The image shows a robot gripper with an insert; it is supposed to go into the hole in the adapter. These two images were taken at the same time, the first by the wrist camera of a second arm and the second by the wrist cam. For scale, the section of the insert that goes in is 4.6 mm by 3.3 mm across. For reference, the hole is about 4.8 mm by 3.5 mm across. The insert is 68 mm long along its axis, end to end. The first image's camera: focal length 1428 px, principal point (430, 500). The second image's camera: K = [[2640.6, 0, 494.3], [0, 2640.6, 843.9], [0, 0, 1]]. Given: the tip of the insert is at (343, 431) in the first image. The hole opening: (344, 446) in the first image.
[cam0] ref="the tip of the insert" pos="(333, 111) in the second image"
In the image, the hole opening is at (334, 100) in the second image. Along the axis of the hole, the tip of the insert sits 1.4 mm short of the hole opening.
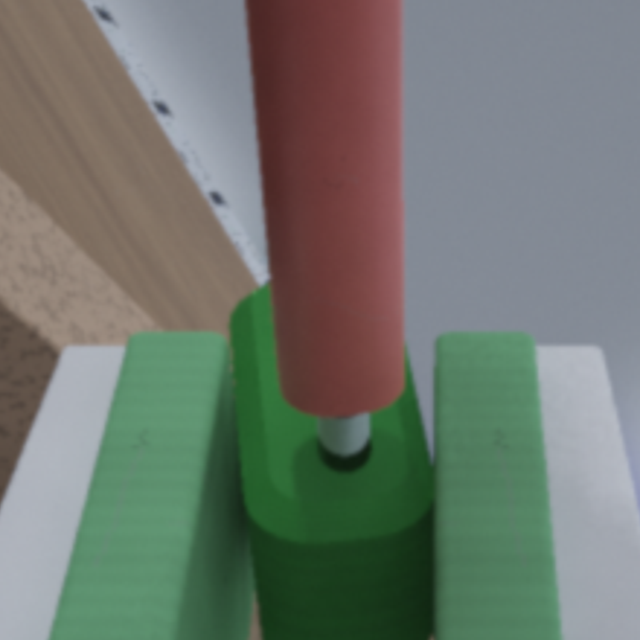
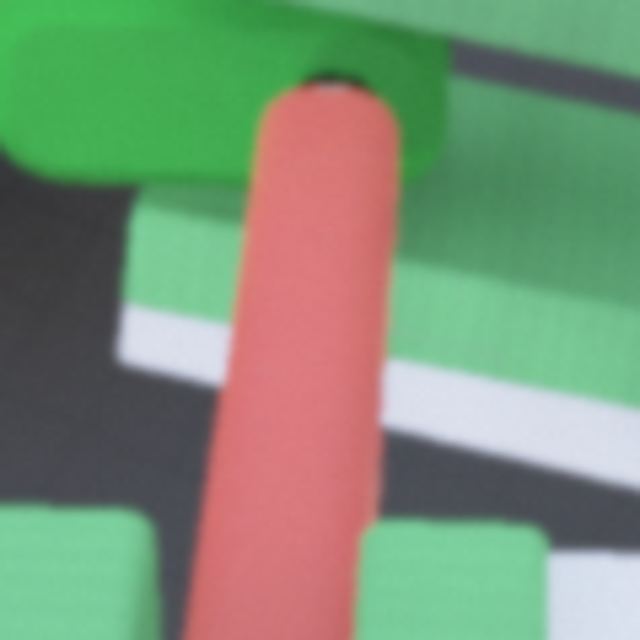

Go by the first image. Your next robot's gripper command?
It's lined up and straight, so push it straight in.
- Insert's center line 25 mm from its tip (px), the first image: (326, 71)
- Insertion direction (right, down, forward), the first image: [-0.01, 0.70, 0.72]
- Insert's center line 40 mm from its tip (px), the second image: (290, 528)
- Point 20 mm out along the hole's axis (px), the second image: (315, 283)
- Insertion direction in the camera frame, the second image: [0.00, -0.68, 0.74]
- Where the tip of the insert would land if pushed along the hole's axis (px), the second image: (334, 100)
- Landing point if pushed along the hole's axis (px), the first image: (344, 446)
